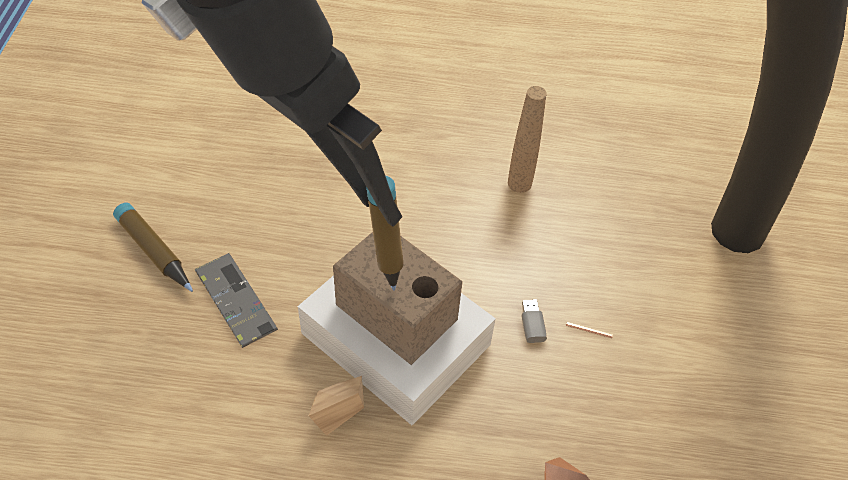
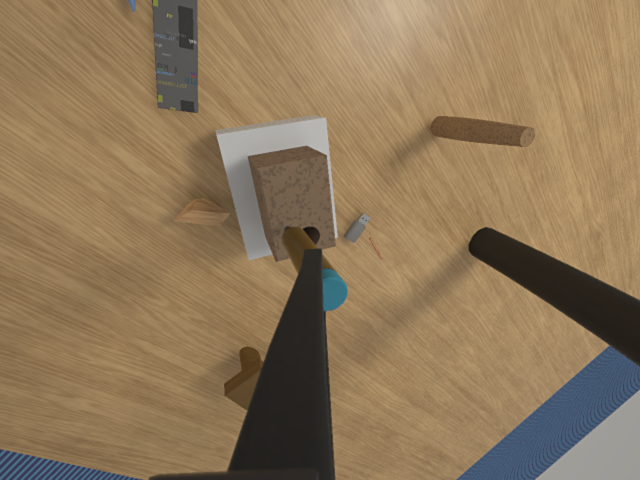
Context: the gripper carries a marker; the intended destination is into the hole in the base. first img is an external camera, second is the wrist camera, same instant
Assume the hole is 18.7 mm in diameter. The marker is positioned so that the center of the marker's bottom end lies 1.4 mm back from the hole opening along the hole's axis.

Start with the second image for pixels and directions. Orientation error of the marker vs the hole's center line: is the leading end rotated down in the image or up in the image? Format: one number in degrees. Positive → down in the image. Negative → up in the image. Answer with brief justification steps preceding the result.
Leading end at [286, 226]
50 mm back along its center line: [300, 249]
If it were straight, that would be at [303, 255]
The difference has a component of 6.2 px up in the image
At about 1.41 px/mm, that's 6.2 / 1.41 = 4.4 mm
Its back end leans asin(4.4 / 50) = 5° that way, so its leading end points down in the image
Answer: +5

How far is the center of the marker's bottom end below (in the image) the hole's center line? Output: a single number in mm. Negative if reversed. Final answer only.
-12.1

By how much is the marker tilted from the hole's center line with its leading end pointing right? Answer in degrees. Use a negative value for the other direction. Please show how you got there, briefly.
Leading end at [286, 226]
50 mm back along its center line: [300, 249]
If it were straight, that would be at [303, 255]
The difference has a component of 2.7 px left
At about 1.55 px/mm, that's 2.7 / 1.55 = 1.7 mm
Its back end leans asin(1.7 / 50) = 2° that way, so its leading end points right
Answer: +2

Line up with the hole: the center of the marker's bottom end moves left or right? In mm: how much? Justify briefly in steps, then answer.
Leading end at [286, 226], hole at [309, 237]
Gap along the axis ≈ 1.4 mm
Pushed straight in, it lands at [285, 226]
Its miss has a component of 23.0 px left
Scale that way ≈ 1.23 px/mm
Offset = 23.0 / 1.23 = 18.7 mm
Answer: right, 18.7 mm
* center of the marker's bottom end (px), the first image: [393, 289]
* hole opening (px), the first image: [425, 287]
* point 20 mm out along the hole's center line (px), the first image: [426, 270]
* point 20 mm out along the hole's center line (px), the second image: [316, 247]
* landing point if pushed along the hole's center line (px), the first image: [393, 290]

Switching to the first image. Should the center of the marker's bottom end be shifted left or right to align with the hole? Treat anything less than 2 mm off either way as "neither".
right

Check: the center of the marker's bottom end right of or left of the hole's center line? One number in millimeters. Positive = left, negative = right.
+21.9

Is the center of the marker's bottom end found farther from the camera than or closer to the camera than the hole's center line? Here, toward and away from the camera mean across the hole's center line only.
closer

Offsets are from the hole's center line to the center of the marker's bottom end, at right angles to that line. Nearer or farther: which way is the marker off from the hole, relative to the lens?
Nearer
